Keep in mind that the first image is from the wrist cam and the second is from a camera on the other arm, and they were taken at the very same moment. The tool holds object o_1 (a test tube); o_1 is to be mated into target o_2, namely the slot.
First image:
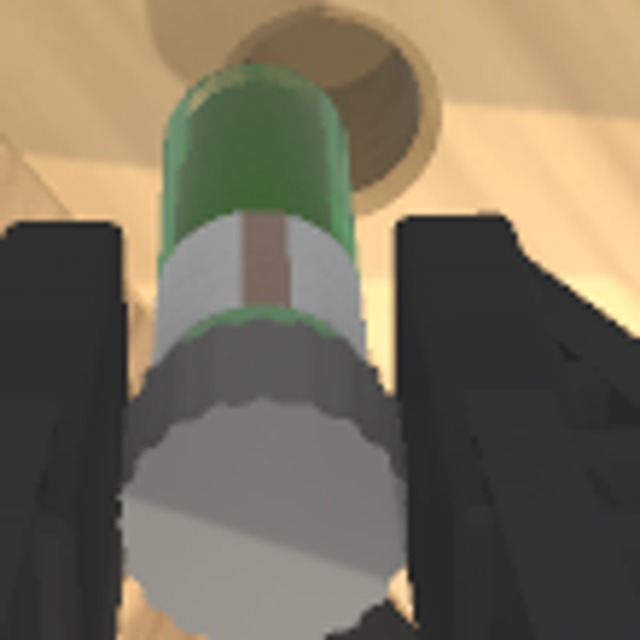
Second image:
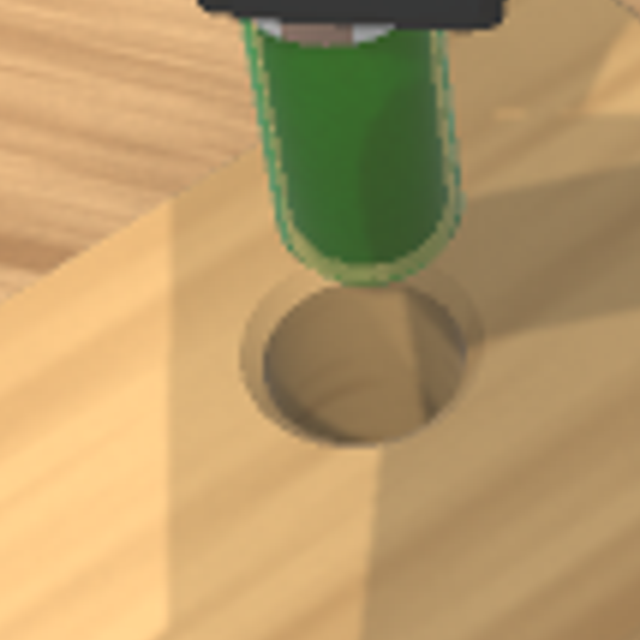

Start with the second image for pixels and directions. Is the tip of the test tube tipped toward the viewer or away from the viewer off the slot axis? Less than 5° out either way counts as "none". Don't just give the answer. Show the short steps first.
If it were straight, the test tube would be seen about 39° from end-on
It's seen about 39° from end-on
Its tail end leans 39 - 39 = 0°
Answer: none
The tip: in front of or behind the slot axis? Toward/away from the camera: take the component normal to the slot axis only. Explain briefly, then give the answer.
The second image: tip at (370, 218), slot at (362, 347)
The first image: tip at (255, 142), slot at (325, 117)
Let g be the gap along the axis, d the offset away from the second image's camera, and s the offset to the right in the second image
s ≈ 1.5 mm
In the second image it looks 7.0 mm out along the axis: 0.6 g + 0.8 d - 0.01 s = 7.0
In the first image it looks -4.1 mm across the axis (right is positive): -1.0 d - 0.02 s = -4.1
Solving: g = 6.3 mm, d = 4.1 mm
Answer: behind
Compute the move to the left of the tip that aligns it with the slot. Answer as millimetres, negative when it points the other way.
1.5
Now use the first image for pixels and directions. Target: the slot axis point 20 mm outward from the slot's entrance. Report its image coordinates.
(337, 265)
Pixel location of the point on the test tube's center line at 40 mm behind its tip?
(264, 507)
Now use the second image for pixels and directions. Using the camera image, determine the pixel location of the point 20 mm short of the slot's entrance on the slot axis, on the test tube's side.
(327, 117)
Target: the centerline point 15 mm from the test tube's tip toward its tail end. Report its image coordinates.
(345, 39)
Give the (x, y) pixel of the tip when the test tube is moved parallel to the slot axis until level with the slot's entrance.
(380, 287)
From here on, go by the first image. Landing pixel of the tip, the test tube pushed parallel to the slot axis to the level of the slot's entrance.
(254, 100)
